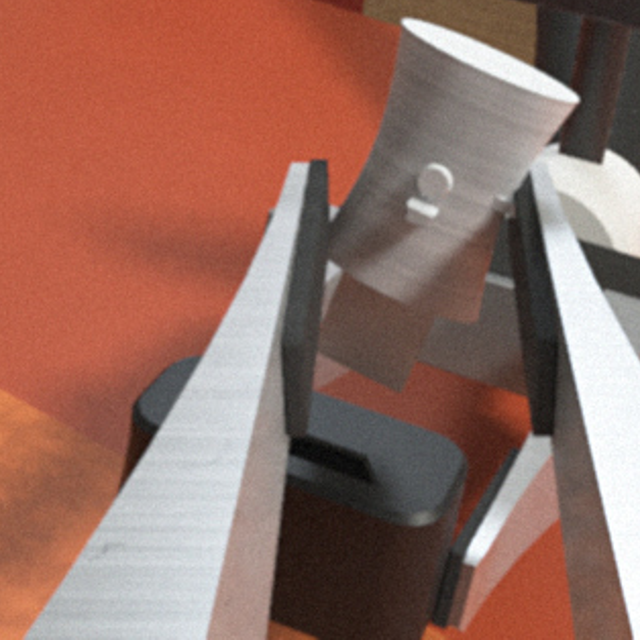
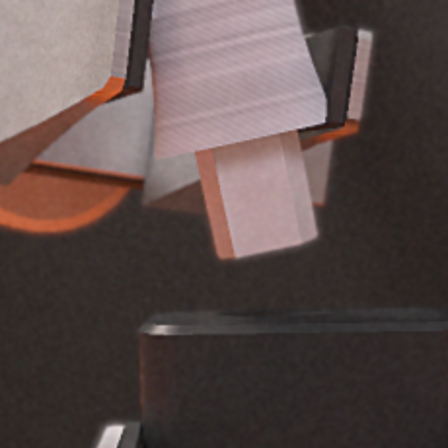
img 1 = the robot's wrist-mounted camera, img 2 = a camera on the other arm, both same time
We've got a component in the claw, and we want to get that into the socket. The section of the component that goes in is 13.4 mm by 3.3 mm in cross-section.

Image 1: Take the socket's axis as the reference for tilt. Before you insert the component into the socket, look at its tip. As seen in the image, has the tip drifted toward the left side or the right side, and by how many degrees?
The left side, 11 degrees
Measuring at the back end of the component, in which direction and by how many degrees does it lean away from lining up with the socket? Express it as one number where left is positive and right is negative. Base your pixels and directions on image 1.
-11°
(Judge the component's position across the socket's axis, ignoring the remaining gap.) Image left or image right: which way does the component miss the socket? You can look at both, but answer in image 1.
Image right
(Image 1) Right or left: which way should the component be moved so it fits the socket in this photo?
left
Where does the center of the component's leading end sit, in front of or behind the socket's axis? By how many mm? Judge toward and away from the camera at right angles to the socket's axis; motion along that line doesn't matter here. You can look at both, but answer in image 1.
behind, 8 mm
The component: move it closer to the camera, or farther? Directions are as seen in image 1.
Closer
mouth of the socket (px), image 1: (325, 454)
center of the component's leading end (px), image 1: (359, 366)
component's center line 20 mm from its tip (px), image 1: (411, 243)
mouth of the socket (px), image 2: (273, 314)
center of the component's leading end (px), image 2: (268, 249)
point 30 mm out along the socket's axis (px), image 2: (268, 85)
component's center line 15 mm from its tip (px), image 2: (243, 132)
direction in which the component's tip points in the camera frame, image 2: [0.21, 0.94, 0.28]
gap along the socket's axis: 9 mm
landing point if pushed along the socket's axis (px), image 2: (269, 320)
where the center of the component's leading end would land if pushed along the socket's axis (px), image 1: (349, 421)
